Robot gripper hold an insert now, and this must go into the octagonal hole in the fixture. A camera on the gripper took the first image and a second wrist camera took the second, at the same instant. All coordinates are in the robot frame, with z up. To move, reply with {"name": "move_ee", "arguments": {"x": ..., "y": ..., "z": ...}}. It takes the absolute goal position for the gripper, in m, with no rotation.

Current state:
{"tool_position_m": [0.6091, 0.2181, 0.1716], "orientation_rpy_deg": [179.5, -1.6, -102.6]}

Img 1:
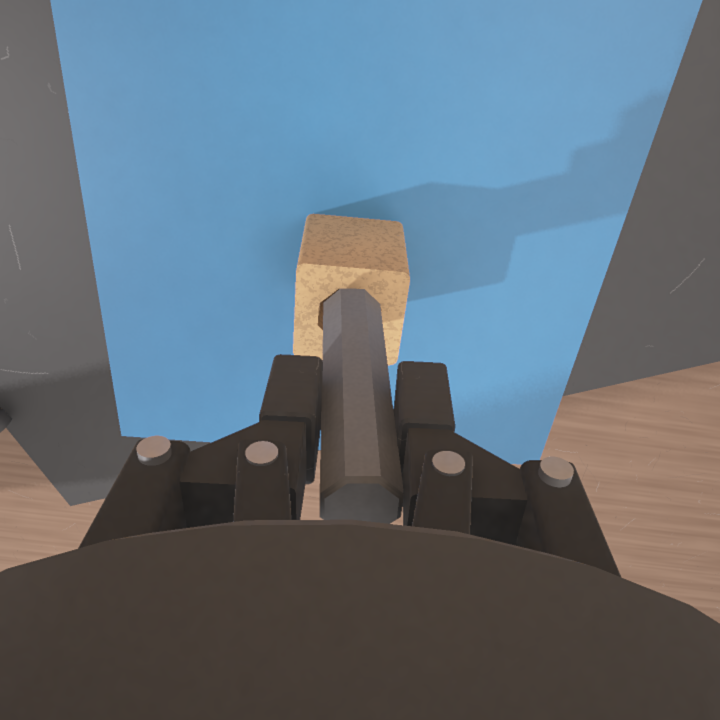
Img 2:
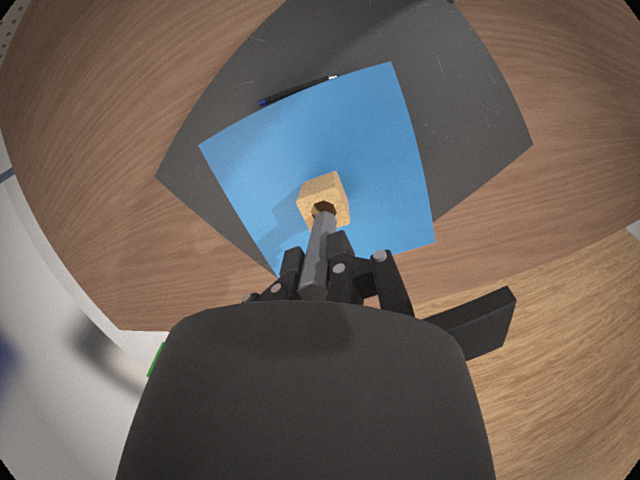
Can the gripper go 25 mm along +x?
{"name": "move_ee", "arguments": {"x": 0.6341, "y": 0.2181, "z": 0.1716}}

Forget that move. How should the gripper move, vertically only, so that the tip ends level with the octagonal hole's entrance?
{"name": "move_ee", "arguments": {"x": 0.6091, "y": 0.2181, "z": 0.1679}}
